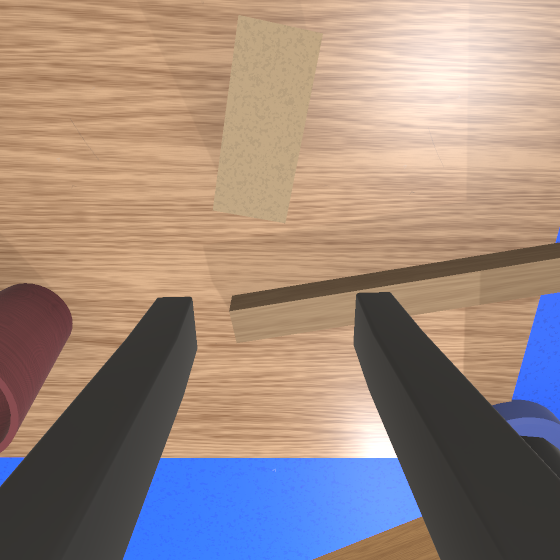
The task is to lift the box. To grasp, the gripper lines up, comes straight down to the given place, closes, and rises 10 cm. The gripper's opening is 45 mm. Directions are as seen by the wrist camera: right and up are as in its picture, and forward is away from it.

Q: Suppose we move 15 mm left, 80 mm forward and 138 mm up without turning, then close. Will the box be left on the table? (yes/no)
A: yes

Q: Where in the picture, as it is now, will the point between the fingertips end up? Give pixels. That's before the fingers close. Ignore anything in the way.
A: (243, 9)

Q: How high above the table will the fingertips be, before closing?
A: 16 mm
